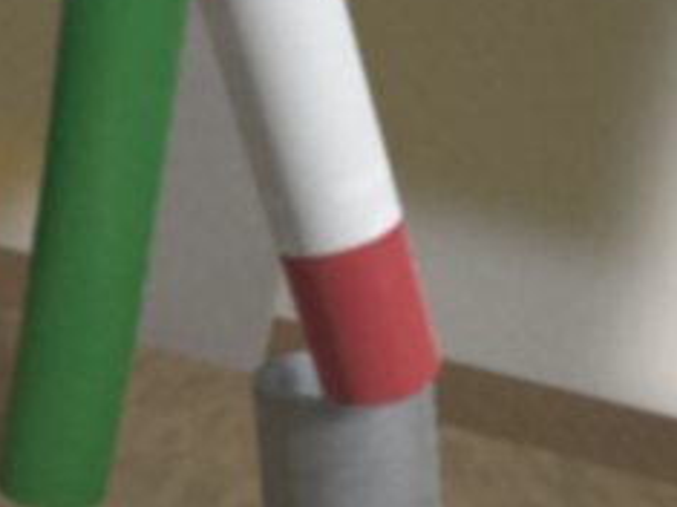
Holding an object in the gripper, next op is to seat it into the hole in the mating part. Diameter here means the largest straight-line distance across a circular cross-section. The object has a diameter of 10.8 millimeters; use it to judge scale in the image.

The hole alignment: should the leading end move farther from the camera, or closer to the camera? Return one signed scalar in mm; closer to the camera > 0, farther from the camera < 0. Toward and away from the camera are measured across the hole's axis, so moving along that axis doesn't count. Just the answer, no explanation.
-8.1

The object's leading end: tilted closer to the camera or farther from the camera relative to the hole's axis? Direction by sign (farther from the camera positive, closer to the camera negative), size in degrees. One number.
+10

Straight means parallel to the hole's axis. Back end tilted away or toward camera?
toward

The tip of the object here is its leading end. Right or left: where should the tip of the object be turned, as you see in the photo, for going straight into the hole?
left

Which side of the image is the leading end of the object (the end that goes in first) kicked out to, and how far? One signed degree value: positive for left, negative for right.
-11°
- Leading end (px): (381, 381)
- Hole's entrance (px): (340, 370)
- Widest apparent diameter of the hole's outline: 146 px
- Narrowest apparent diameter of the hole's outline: 44 px
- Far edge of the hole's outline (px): (340, 350)
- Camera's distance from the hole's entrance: 9.0 cm
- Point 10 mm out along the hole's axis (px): (333, 270)
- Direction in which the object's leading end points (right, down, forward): [0.30, 0.91, 0.27]
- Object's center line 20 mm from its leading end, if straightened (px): (366, 156)
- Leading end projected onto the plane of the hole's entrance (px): (382, 396)
